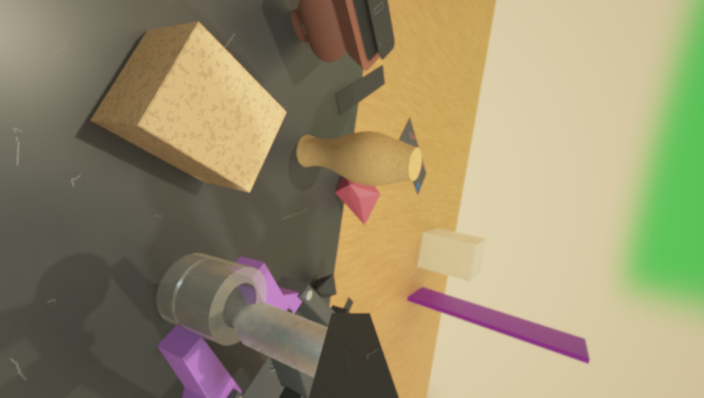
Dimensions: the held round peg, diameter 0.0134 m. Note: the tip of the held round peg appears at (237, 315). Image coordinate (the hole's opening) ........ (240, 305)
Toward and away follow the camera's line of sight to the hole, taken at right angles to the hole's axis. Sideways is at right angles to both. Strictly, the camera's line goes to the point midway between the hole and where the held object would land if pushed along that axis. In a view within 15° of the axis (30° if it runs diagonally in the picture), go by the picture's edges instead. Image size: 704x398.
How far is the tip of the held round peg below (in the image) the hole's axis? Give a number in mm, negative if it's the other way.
3.3
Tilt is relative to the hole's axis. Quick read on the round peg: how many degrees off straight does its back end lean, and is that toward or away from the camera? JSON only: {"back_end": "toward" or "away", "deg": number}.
{"back_end": "away", "deg": 3}
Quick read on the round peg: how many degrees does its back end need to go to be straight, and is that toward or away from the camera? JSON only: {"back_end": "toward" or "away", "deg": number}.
{"back_end": "toward", "deg": 3}
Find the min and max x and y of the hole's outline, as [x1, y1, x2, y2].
[223, 282, 256, 328]
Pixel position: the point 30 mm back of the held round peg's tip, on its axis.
(315, 349)
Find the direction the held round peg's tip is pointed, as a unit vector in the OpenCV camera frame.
[-0.89, -0.18, 0.42]
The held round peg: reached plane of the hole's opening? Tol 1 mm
Yes
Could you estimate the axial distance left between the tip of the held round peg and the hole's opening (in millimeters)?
0.3 mm
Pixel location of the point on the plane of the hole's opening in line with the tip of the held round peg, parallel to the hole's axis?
(236, 315)
